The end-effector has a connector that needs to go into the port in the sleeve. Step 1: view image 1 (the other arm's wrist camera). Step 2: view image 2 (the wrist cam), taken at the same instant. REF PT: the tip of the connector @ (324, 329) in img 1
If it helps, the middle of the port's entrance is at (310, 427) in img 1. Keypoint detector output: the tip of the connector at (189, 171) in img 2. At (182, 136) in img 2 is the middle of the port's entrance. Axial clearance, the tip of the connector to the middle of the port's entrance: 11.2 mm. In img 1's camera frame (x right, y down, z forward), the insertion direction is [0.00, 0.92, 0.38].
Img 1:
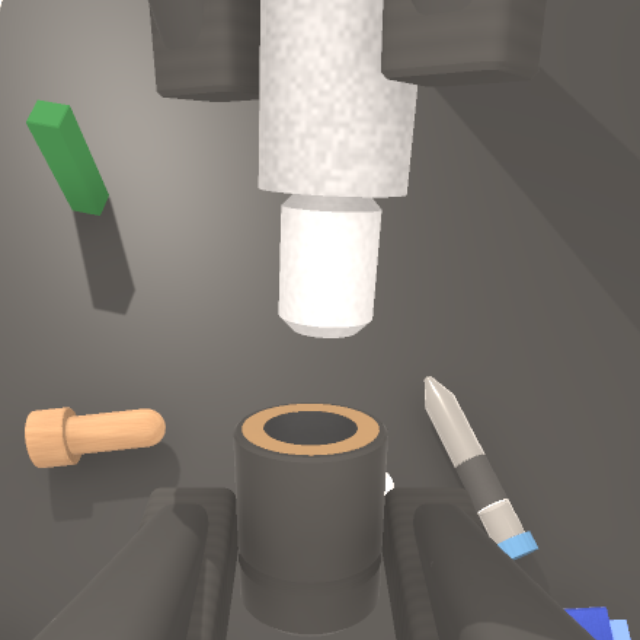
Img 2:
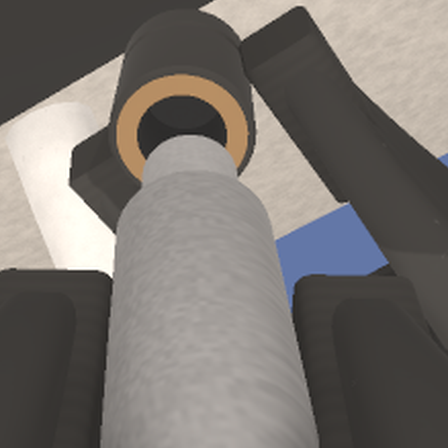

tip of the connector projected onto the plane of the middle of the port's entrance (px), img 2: (190, 128)
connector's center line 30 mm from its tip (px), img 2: (201, 346)
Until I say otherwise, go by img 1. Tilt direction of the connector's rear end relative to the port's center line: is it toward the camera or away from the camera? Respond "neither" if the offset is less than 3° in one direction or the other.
neither
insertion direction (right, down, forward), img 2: [0.01, -0.47, 0.88]
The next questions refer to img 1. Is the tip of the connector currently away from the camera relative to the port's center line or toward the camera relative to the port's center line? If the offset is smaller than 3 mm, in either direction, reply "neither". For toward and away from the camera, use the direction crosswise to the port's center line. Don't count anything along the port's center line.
neither
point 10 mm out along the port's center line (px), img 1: (310, 341)
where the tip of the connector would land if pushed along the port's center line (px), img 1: (323, 426)
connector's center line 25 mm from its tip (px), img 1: (339, 63)
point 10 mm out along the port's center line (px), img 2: (179, 175)
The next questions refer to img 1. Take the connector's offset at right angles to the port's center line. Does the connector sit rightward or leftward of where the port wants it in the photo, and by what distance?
Rightward, 1 mm
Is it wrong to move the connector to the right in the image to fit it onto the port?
Yes
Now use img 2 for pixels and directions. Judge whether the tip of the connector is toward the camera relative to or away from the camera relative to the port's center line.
toward
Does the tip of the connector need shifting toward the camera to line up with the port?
no
